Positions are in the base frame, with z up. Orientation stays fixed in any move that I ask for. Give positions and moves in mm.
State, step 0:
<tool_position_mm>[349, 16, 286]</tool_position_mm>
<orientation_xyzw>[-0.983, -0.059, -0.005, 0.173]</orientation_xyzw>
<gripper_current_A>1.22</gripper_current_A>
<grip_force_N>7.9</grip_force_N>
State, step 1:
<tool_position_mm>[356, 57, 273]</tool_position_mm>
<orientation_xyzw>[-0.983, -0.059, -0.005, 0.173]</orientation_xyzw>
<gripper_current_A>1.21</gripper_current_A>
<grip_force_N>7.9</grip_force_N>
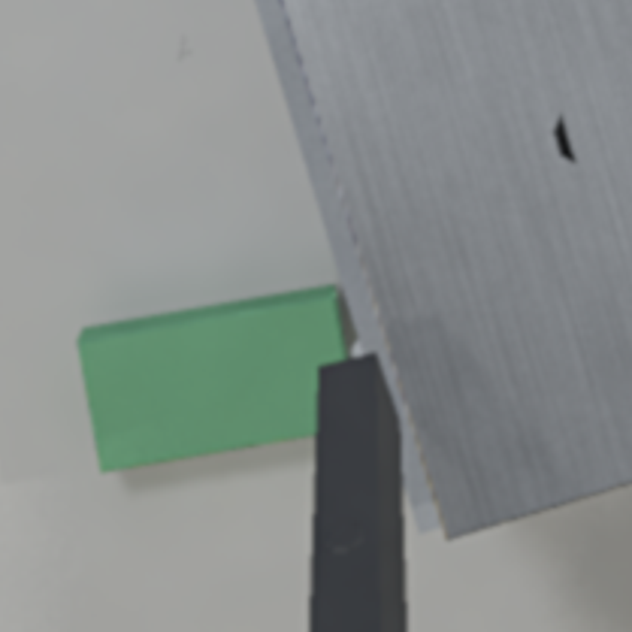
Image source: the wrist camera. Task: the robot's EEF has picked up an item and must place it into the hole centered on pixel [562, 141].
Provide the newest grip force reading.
7.9 N
